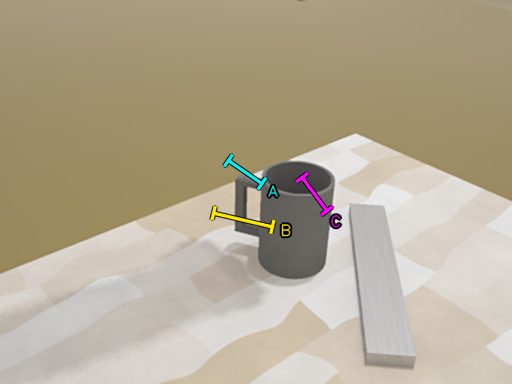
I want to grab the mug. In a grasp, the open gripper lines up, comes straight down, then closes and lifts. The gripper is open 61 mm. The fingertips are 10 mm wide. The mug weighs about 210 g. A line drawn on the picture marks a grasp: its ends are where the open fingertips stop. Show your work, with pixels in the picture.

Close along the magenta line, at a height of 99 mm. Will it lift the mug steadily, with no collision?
Open fingertips: (302, 177) and (326, 210)
Way in: clear.
Between the pads: nothing. They close 3 mm short of it.
Answer: No
